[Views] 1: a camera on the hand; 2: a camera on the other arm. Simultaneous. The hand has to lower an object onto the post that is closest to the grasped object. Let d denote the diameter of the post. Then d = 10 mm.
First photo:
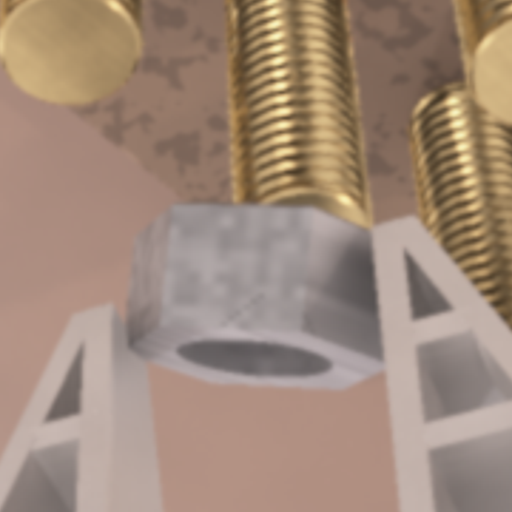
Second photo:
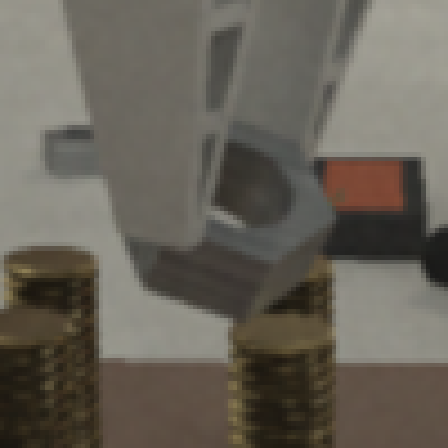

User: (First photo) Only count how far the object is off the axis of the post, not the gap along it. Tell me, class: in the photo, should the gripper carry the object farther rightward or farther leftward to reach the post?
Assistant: It should carry it farther rightward.

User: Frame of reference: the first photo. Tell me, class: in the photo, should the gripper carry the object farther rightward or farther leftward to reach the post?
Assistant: It should carry it farther rightward.

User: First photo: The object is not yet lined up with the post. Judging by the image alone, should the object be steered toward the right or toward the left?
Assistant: Toward the right

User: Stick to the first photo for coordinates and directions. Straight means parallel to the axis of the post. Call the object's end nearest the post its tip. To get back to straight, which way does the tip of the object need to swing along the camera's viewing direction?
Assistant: Away from the camera

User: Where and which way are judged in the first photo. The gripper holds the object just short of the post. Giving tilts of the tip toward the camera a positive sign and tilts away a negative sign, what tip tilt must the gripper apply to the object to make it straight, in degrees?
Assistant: -34°

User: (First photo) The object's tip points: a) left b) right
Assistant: b

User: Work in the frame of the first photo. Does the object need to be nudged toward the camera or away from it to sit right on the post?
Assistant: Away from it

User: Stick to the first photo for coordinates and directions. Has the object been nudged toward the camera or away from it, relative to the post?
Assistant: Toward it

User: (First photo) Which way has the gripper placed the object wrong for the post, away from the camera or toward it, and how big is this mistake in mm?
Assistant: Toward the camera, 6.5 mm.
